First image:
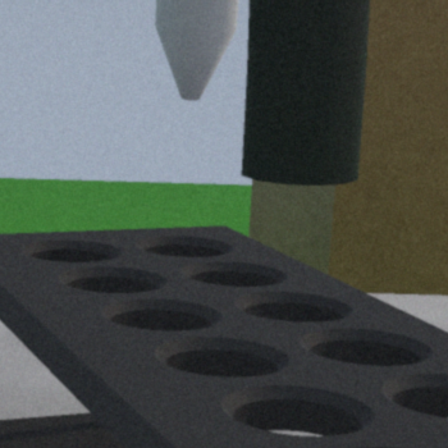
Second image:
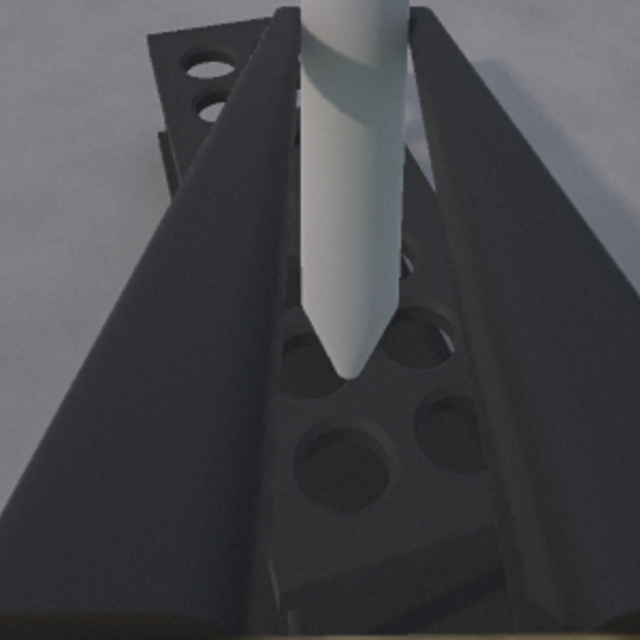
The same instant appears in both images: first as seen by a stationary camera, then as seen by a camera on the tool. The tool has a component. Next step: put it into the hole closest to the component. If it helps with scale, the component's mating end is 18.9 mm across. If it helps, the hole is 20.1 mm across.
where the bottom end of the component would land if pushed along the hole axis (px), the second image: (346, 478)
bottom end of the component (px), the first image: (190, 97)
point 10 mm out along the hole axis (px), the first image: (186, 205)
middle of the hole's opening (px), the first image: (184, 246)

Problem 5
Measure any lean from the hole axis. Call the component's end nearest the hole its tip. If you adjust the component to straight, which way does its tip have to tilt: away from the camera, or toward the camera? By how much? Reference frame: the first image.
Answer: Toward the camera, 11 degrees

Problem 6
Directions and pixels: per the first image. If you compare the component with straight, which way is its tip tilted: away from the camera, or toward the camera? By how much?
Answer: Away from the camera, 11 degrees
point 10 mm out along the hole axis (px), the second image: (346, 434)
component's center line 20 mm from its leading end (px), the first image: (196, 14)
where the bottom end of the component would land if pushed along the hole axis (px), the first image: (183, 243)
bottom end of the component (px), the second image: (348, 370)
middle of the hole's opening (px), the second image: (346, 462)
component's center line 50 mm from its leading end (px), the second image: (352, 144)

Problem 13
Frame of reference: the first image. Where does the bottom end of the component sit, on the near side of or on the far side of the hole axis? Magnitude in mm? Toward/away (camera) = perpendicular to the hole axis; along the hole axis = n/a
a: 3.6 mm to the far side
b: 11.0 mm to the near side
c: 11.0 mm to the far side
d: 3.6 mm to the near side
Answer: a

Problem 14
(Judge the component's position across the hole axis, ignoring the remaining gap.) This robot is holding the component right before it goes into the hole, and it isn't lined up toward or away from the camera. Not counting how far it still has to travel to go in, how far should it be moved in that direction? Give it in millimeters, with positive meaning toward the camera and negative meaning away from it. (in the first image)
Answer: +3.6 mm

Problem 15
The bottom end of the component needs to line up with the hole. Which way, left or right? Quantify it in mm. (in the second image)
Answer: left, 0.1 mm
